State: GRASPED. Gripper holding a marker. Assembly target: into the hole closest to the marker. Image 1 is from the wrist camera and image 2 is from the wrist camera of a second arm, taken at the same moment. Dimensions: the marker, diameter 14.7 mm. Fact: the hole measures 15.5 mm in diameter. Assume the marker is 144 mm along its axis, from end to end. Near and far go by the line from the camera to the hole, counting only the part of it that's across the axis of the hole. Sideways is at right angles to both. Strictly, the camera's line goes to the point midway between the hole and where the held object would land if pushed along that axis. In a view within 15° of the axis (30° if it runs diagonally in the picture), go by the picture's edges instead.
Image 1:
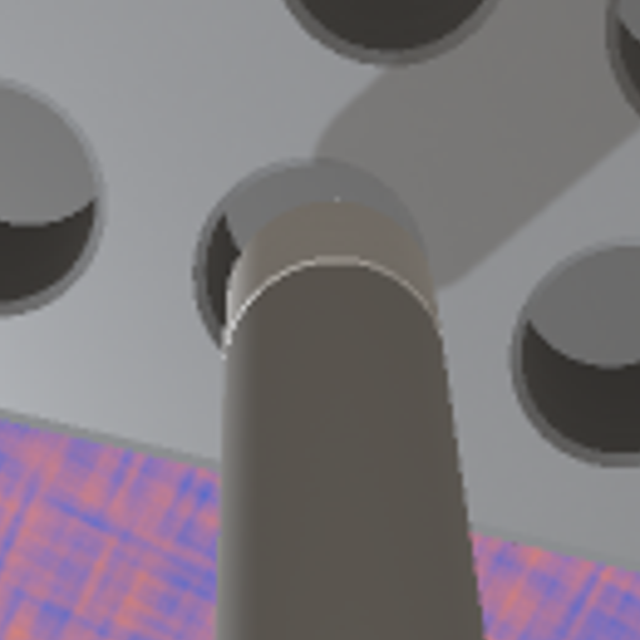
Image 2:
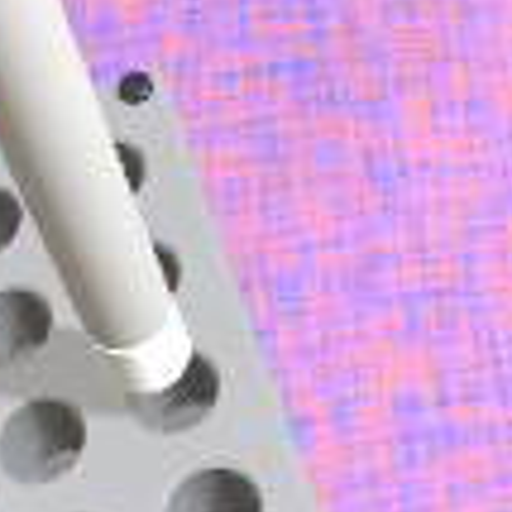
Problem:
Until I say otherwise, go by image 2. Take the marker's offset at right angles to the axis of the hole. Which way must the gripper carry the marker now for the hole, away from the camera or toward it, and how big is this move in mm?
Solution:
Toward the camera, 1.6 mm.
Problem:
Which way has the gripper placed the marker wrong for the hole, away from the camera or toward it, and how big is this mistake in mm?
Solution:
Away from the camera, 1.6 mm.
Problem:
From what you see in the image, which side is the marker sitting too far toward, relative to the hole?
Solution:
The left
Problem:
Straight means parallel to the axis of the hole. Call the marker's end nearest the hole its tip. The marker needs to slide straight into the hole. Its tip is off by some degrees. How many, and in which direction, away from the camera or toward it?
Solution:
3 degrees, toward the camera.
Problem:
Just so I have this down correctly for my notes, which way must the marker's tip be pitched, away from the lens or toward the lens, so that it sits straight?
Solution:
Away
